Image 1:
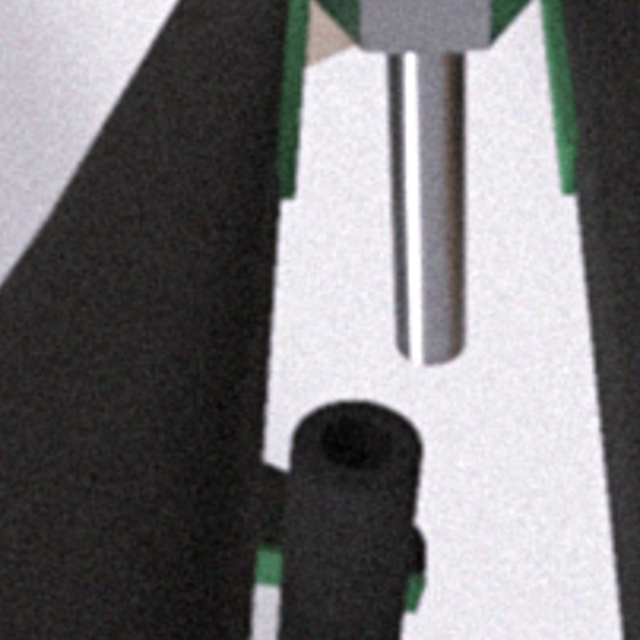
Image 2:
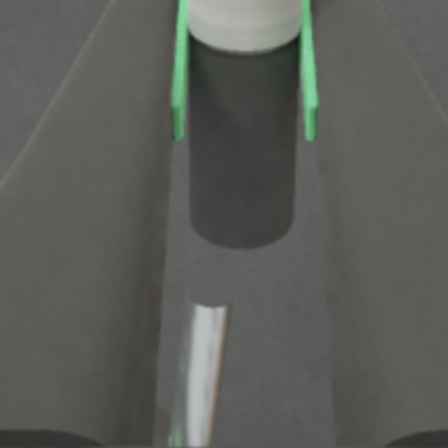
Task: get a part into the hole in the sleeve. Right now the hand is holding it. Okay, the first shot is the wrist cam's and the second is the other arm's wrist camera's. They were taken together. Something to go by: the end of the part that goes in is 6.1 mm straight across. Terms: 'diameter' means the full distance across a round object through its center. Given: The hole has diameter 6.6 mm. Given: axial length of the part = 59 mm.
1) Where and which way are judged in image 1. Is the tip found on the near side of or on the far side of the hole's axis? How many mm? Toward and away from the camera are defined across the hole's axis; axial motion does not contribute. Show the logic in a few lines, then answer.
Image 1: tip at [431, 339], hole at [357, 442]
Image 2: tip at [210, 293], hole at [241, 218]
Let g be the gap along the axis, d the offset away from image 1's camera, and s the offset to the right in image 1
s ≈ 5.3 mm
In image 1 it looks 8.7 mm out along the axis: 0.73 g + 0.69 d - 0.02 s = 8.7
In image 2 it looks -3.8 mm across the axis (right is positive): 1.0 d - 0.03 s = -3.8
Solving: g = 15.5 mm, d = -3.6 mm
Answer: near side, 3.6 mm
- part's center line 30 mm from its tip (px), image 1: [425, 48]
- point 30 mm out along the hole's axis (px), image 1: [384, 164]
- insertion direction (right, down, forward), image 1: [-0.09, 0.87, 0.48]
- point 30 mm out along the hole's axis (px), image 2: [238, 410]
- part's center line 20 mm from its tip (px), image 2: [194, 421]
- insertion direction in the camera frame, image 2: [0.01, -0.91, -0.43]
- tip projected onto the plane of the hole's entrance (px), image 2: [210, 191]
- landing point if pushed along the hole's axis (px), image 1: [414, 478]

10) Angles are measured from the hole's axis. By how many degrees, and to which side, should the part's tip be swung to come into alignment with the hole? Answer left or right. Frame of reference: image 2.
6 degrees, left

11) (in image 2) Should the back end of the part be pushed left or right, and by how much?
Right, 6°
